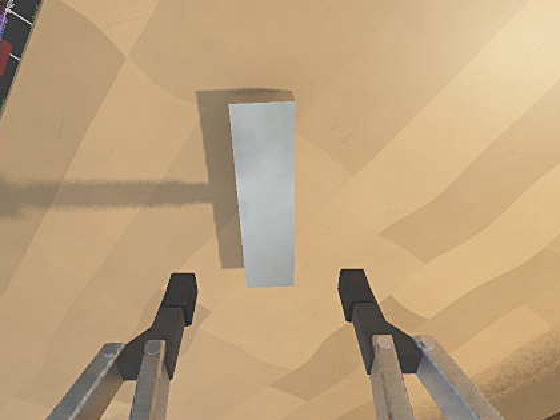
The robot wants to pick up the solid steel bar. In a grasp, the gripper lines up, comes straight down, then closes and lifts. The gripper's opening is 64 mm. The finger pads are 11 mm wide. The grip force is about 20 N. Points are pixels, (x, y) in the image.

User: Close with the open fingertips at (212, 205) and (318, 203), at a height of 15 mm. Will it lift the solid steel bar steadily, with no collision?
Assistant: Yes.
